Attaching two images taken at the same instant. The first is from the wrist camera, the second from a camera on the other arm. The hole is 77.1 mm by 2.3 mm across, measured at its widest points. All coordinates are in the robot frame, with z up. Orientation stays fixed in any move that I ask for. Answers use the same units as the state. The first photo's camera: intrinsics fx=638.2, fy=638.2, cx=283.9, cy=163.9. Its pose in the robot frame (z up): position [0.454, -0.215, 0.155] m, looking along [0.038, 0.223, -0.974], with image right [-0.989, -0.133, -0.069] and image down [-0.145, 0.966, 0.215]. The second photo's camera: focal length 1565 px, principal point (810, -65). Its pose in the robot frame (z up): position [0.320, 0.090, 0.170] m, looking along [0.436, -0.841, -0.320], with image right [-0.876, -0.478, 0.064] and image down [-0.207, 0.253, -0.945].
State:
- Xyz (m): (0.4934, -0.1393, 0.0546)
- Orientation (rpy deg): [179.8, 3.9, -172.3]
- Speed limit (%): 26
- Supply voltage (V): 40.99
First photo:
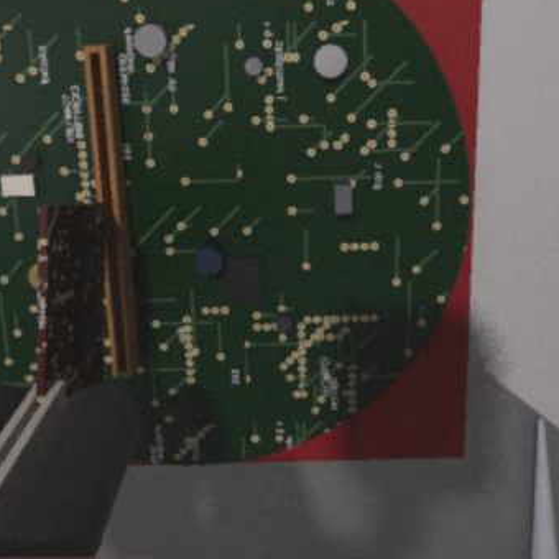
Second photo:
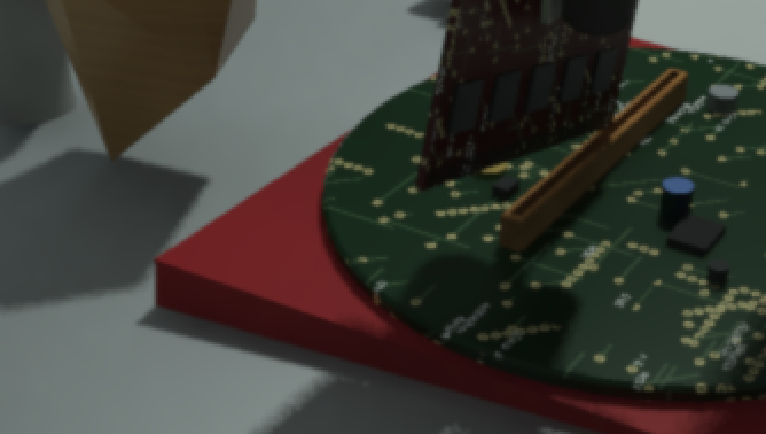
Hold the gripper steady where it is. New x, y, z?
(0.4934, -0.1393, 0.0546)

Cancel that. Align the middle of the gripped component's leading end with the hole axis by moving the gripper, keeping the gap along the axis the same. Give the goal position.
(0.4965, -0.1716, 0.0545)
